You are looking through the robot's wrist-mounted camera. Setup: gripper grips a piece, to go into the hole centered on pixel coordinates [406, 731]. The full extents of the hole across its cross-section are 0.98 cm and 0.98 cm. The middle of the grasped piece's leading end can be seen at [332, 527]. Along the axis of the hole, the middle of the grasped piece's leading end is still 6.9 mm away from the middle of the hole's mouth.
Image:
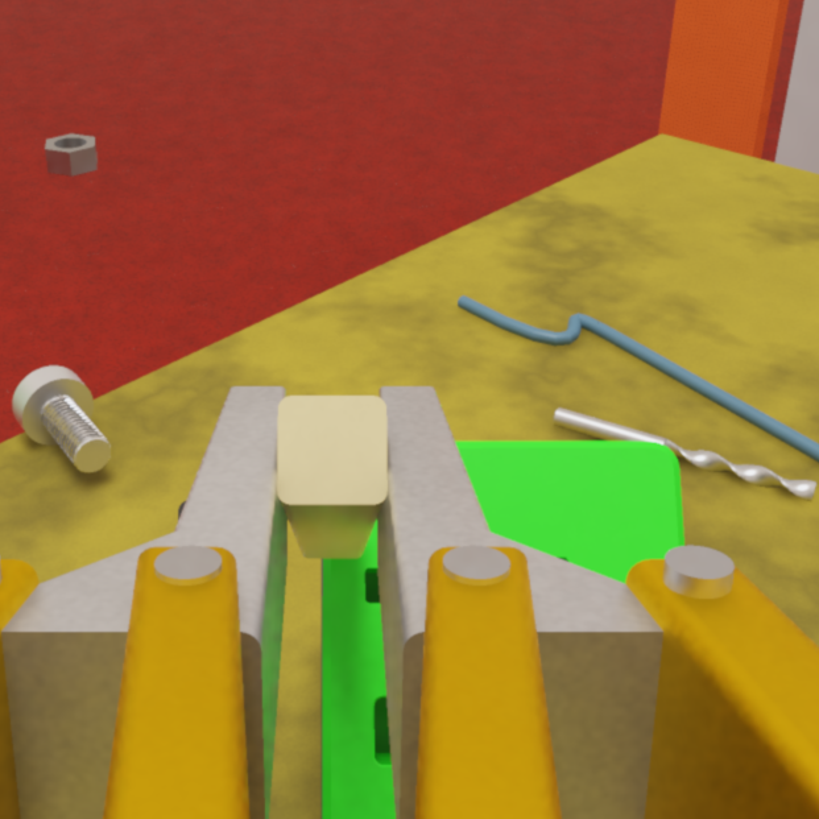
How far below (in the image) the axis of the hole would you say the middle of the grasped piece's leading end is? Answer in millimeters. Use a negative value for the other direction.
-30.2
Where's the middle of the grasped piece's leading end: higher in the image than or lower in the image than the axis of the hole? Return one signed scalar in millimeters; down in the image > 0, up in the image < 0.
-30.2
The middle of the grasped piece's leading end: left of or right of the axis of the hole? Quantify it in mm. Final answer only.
11.2 mm left
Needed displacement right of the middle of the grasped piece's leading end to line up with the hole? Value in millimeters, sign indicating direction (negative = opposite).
11.2
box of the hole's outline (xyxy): [374, 697, 439, 765]
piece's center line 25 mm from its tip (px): [332, 512]
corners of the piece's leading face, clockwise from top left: [301, 496], [363, 496], [363, 558], [301, 558]
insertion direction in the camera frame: [0.00, 0.23, 0.97]
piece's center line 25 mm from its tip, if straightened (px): [331, 511]
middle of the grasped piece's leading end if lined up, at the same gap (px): [409, 735]
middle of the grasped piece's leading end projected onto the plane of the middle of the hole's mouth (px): [332, 530]
